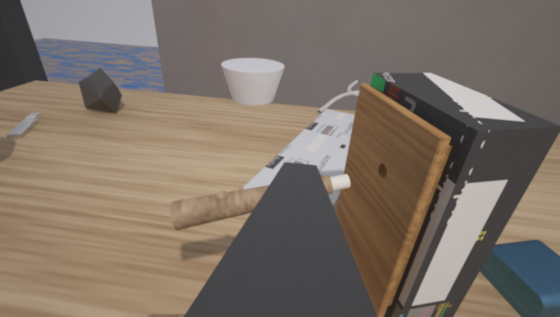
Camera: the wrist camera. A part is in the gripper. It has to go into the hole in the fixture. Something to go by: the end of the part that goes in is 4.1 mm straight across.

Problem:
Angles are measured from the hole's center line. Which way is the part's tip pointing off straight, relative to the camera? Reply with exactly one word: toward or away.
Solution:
toward

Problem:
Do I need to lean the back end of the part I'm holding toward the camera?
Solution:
Yes.

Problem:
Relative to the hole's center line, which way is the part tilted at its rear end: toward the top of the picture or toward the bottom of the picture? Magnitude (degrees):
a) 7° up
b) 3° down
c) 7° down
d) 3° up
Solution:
c

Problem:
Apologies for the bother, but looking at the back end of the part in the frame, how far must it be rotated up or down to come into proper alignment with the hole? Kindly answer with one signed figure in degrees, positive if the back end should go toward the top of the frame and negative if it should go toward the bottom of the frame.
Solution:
+7°

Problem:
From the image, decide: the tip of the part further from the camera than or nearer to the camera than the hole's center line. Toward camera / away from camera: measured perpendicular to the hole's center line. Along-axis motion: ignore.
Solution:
Further

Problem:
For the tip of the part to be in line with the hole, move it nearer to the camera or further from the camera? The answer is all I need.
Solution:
Nearer

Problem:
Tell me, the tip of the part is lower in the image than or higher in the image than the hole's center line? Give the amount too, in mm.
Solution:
Lower, 2.1 mm

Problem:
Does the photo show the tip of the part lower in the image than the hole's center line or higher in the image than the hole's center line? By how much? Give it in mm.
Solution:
Lower, 2.1 mm

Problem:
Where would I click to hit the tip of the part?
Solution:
[347, 180]

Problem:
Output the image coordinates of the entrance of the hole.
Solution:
[382, 170]

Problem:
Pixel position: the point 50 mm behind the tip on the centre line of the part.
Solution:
[178, 215]

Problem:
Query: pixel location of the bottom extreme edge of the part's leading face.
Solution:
[349, 187]

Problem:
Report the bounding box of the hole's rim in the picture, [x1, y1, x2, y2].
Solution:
[378, 163, 386, 178]

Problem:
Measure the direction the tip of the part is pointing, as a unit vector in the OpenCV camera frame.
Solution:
[0.98, -0.19, 0.07]

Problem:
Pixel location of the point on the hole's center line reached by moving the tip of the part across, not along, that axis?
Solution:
[349, 173]

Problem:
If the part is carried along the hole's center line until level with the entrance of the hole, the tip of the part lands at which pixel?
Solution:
[380, 178]
